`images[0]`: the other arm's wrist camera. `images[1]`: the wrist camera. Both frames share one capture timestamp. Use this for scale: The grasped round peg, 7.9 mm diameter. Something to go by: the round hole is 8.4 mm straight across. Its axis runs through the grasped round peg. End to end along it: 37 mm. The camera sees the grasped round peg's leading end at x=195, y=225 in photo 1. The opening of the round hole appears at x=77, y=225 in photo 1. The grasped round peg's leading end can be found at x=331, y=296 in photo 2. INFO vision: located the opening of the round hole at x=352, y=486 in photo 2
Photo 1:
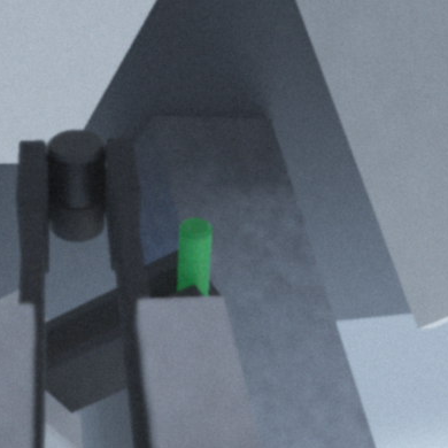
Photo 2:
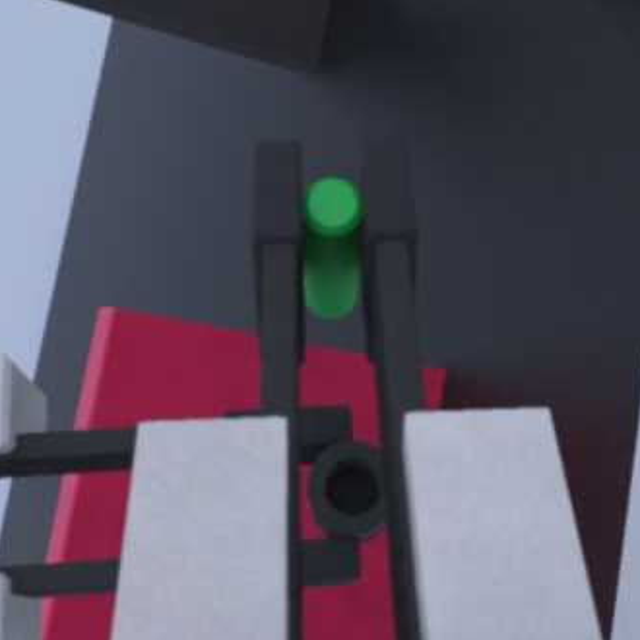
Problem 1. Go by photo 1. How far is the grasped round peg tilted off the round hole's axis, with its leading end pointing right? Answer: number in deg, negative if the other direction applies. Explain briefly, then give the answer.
Leading end at x=195, y=225
10 mm back along its center line: x=194, y=255
If it were straight, that would be at x=192, y=256
The difference has a component of 2.0 px right
At about 3.98 px/mm, that's 2.0 / 3.98 = 0.5 mm
Its back end leans asin(0.5 / 10) = 3° that way, so its leading end points left
Final answer: -3
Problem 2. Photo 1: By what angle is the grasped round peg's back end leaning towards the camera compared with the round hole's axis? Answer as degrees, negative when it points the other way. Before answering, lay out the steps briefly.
Leading end at x=195, y=225
10 mm back along its center line: x=194, y=255
If it were straight, that would be at x=192, y=256
The difference has a component of 0.6 px farther from the camera
At about 2.69 px/mm, that's 0.6 / 2.69 = 0.2 mm
Its back end leans asin(0.2 / 10) = 1° that way, so its leading end points closer to the camera
Final answer: -1
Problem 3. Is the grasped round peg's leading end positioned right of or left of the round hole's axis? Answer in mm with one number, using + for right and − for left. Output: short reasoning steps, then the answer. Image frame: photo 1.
Leading end at x=195, y=225, round hole at x=77, y=225
Gap along the axis ≈ 0.3 mm
Pushed straight in, it lands at x=195, y=224
Its miss has a component of 118.1 px right
Scale that way ≈ 4.1 px/mm
Offset = 118.1 / 4.1 = 28.8 mm
Final answer: 28.8
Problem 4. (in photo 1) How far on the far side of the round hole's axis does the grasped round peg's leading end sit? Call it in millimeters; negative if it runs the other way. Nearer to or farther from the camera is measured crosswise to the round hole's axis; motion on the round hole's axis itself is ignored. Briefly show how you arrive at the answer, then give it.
Leading end at x=195, y=225, round hole at x=77, y=225
Gap along the axis ≈ 0.3 mm
Pushed straight in, it lands at x=195, y=224
Its miss has a component of 6.0 px farther from the camera
Scale that way ≈ 2.64 px/mm
Offset = 6.0 / 2.64 = 2.3 mm
Final answer: 2.3
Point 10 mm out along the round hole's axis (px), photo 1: x=78, y=255
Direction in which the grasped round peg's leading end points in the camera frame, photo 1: [-0.04, -0.81, -0.58]
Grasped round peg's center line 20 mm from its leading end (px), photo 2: x=331, y=251
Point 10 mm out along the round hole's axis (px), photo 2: x=353, y=477
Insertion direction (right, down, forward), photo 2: [-0.02, 0.36, 0.93]
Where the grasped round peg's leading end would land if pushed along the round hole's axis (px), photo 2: x=331, y=297
